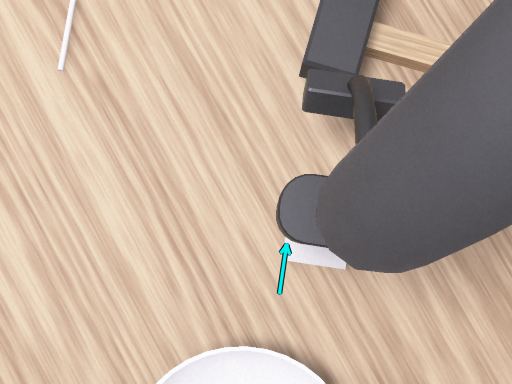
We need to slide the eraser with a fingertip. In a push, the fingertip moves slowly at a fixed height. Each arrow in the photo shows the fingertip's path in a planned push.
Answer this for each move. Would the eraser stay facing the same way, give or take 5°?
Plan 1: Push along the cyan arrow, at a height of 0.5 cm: No
